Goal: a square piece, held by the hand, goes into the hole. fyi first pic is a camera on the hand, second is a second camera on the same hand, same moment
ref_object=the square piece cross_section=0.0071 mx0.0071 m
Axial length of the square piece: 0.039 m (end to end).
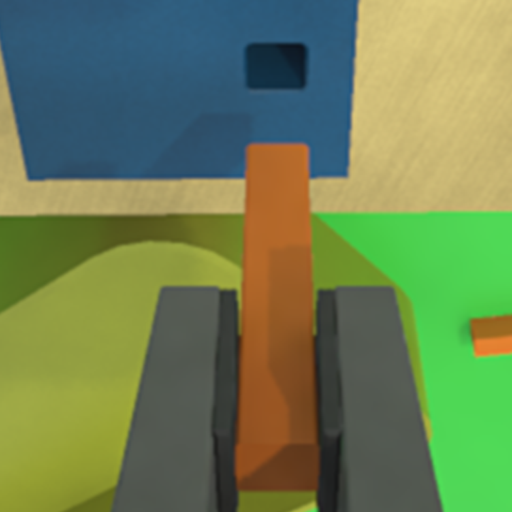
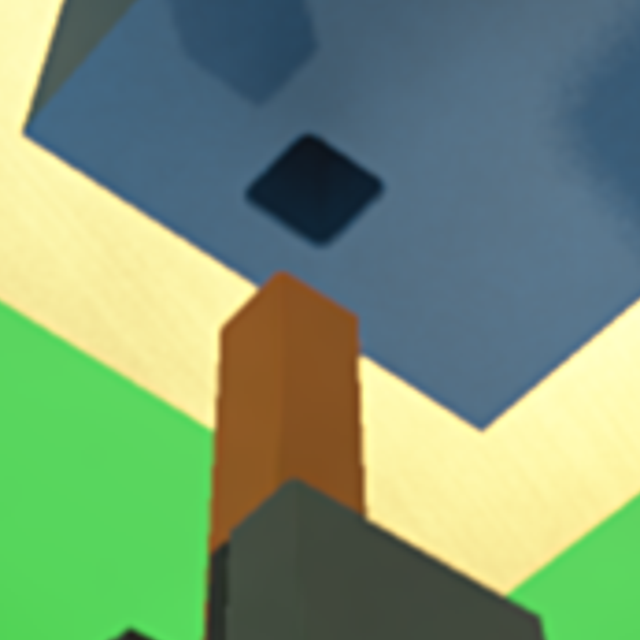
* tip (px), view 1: [277, 167]
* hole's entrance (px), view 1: [276, 68]
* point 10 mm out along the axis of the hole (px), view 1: [277, 119]
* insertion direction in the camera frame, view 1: [-0.01, -0.59, 0.81]
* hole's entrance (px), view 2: [314, 192]
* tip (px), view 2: [288, 325]
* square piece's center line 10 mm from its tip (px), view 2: [288, 431]
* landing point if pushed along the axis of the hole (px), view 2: [298, 180]
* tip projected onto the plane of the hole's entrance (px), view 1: [275, 77]
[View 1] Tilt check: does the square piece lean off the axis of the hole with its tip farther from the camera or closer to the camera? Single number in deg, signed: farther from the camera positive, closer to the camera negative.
+3
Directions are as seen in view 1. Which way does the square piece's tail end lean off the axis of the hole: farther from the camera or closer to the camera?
closer
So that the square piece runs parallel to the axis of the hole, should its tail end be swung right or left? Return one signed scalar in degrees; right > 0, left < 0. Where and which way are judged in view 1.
+1
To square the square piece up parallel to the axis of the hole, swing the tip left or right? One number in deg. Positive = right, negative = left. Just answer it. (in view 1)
-1
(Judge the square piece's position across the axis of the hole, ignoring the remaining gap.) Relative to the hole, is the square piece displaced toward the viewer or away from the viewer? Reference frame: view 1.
Away from the viewer
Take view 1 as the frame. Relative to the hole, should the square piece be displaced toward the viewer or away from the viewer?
Toward the viewer
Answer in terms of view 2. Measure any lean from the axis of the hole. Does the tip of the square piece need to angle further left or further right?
Further right
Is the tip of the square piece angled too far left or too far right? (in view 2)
Too far left
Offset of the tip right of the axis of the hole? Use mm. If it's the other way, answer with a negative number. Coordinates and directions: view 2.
-1.3
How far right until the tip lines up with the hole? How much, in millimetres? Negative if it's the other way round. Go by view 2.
+1.3
